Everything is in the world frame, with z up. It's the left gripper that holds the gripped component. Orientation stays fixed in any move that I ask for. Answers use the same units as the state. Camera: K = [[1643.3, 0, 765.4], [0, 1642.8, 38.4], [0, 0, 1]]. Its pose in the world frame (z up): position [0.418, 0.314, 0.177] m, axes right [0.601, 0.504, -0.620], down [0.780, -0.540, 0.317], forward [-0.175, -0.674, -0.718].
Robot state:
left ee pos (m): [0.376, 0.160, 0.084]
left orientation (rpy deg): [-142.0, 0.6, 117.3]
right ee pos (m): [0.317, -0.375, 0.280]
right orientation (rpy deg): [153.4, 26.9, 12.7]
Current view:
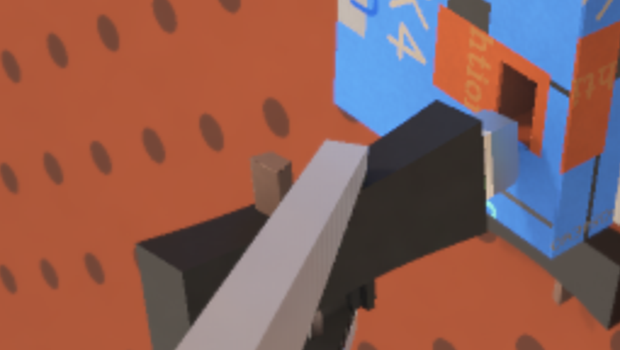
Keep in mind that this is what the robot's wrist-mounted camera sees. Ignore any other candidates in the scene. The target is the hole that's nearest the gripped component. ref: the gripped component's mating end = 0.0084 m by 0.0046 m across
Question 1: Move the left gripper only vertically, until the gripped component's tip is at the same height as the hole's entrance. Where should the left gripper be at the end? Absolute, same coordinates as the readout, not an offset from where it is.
[0.376, 0.160, 0.082]

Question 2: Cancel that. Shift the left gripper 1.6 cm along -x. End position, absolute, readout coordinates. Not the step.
[0.360, 0.160, 0.084]
